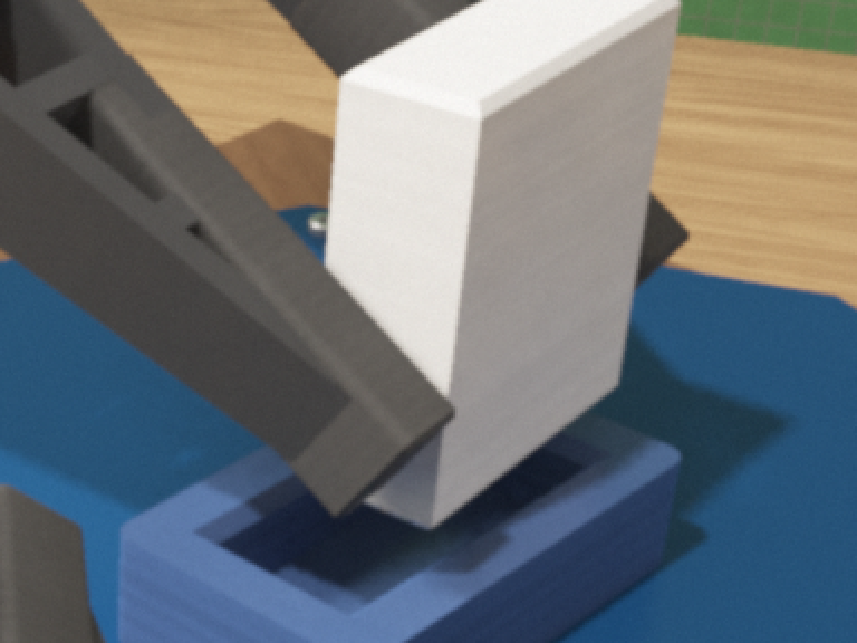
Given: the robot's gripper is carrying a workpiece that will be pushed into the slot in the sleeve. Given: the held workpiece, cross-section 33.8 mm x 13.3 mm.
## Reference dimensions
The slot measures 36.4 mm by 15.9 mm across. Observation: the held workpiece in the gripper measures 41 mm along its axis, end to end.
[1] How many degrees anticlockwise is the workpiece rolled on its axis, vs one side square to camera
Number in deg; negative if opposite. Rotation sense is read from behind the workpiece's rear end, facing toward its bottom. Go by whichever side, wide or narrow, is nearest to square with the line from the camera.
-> -28
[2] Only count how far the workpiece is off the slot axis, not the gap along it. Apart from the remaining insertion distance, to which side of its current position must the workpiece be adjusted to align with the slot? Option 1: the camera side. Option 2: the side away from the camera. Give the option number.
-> 1
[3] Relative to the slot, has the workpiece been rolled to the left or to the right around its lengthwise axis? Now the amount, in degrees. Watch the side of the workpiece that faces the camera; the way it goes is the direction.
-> Right, 5°
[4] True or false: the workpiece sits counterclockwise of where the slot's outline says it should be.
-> True.
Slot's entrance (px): (406, 491)
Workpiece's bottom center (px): (466, 438)
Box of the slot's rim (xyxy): [215, 395, 588, 603]
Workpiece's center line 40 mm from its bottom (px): (516, 41)
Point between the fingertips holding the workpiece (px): (523, 371)
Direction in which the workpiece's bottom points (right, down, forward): [0.02, 0.84, 0.55]
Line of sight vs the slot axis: 58°
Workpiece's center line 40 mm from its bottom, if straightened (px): (516, 41)
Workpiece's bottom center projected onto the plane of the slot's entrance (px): (462, 467)
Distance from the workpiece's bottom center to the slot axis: 7 mm
